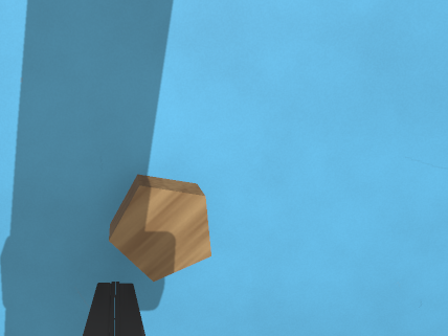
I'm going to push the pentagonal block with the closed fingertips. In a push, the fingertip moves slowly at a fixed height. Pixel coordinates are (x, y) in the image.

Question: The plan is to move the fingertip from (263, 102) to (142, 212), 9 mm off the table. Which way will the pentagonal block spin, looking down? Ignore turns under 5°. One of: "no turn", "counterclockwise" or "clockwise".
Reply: counterclockwise
